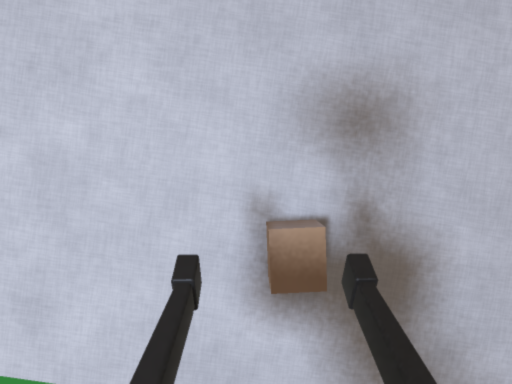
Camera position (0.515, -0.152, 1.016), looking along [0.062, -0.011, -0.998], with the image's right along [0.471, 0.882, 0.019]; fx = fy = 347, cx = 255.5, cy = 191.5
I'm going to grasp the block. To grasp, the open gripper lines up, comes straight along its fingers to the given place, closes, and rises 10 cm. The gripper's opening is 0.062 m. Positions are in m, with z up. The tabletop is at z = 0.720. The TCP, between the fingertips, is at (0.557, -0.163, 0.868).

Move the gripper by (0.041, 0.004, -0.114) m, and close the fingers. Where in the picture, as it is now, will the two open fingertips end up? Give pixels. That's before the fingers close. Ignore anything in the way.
(251, 271) and (332, 270)

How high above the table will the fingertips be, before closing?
0.034 m

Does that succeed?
Yes.
